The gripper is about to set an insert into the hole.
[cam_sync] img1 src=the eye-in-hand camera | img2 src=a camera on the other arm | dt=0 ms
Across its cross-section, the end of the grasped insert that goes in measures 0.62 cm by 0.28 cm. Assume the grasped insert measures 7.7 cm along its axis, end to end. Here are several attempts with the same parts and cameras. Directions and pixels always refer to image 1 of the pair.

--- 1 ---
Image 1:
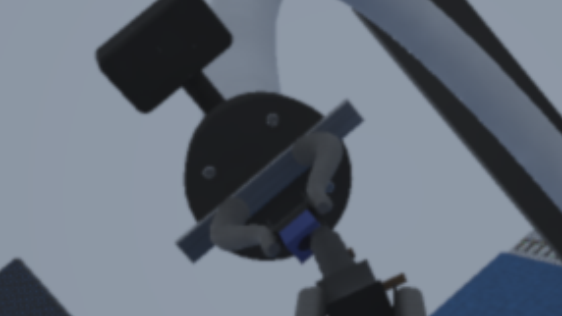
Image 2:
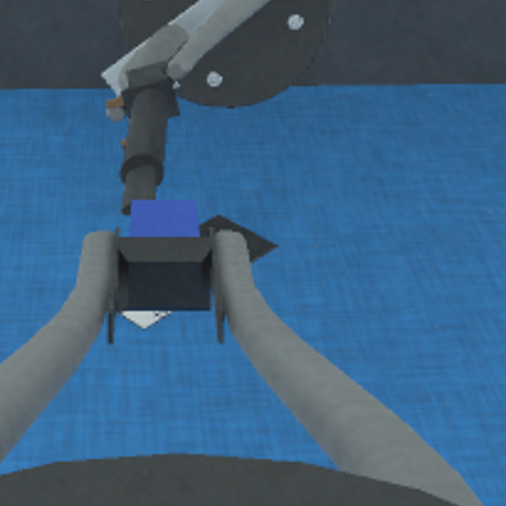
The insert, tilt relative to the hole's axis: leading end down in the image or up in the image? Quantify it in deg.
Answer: 0°
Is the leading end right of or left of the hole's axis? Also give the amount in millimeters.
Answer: 2.9 mm right
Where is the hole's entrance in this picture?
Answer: (308, 242)
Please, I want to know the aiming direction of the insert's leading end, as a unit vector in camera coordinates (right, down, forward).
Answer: [-0.15, -0.16, 0.98]

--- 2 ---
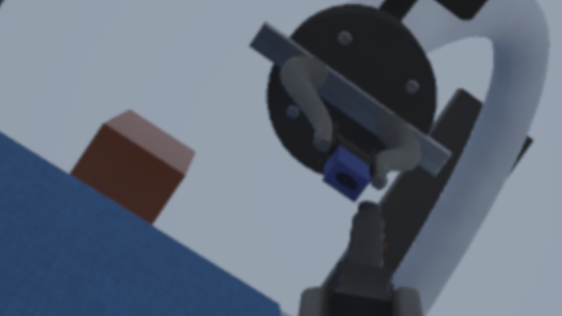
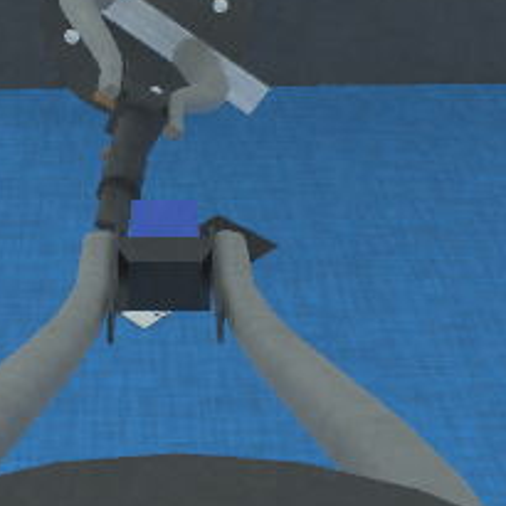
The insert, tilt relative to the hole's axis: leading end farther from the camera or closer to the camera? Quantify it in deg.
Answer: 2° farther
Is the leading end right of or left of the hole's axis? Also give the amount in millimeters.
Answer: 6.3 mm right
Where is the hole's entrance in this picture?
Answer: (346, 181)
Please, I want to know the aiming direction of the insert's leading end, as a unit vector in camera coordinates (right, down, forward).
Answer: [0.03, -0.27, 0.96]

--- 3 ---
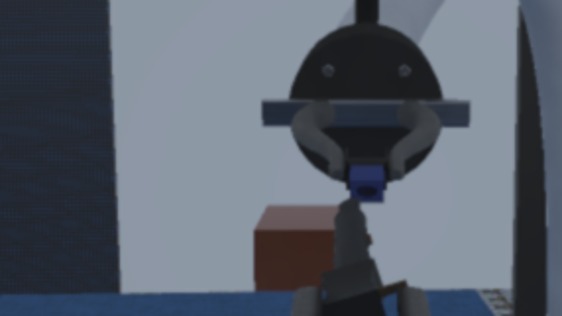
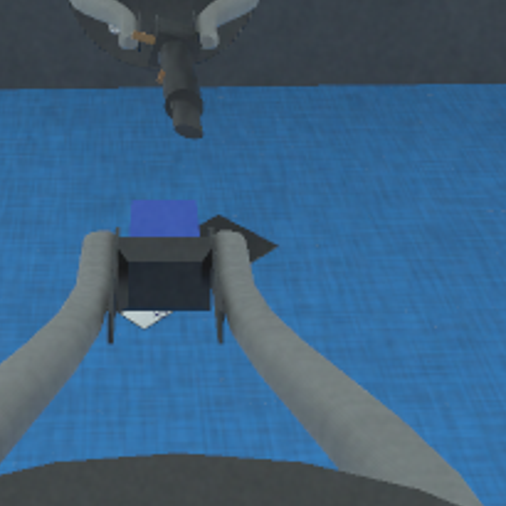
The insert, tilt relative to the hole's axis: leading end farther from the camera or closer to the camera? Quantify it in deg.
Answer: 1° farther
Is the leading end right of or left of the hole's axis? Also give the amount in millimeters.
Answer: 5.2 mm left
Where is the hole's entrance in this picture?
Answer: (367, 192)
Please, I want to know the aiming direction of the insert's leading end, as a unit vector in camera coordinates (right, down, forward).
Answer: [-0.03, -0.28, 0.96]

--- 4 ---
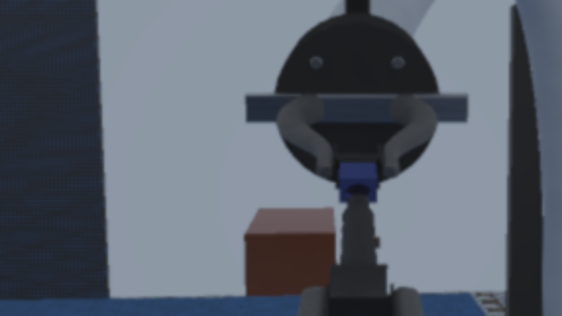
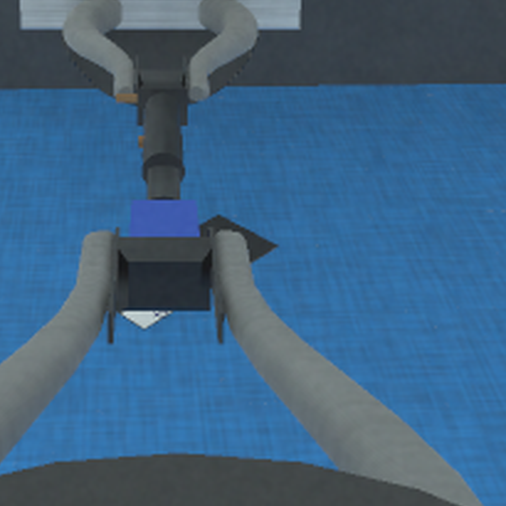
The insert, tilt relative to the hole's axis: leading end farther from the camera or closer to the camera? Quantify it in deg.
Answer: 0°
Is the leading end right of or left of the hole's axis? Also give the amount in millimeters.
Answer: 0.0 mm
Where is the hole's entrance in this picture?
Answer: (357, 191)
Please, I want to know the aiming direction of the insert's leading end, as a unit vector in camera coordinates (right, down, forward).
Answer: [-0.01, -0.29, 0.96]

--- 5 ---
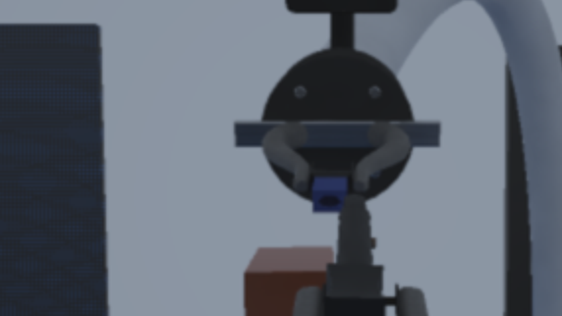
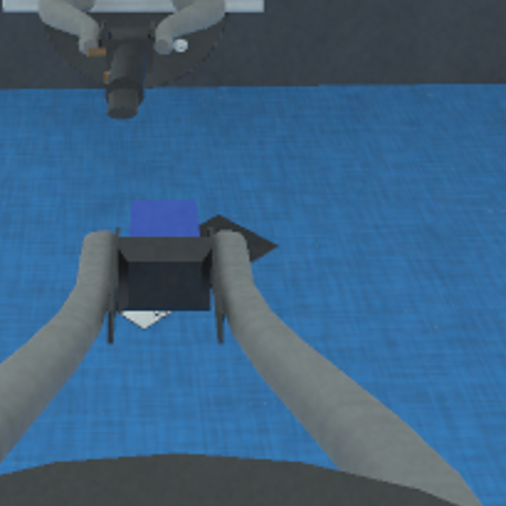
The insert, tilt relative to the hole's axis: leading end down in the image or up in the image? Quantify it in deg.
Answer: 3° up
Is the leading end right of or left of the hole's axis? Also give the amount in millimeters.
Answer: 8.2 mm right
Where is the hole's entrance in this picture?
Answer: (329, 201)
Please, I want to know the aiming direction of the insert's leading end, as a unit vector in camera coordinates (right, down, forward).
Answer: [-0.01, -0.29, 0.96]
